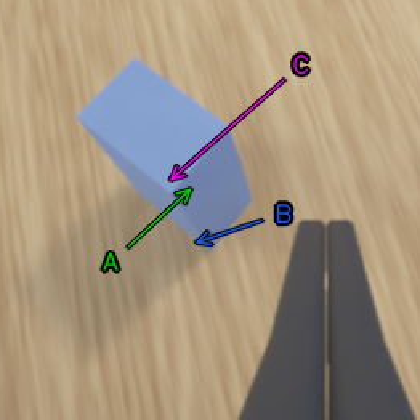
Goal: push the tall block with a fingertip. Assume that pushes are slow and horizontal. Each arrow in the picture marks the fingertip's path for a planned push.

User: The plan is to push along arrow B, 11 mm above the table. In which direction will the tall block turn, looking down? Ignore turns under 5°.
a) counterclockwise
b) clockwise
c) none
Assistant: b
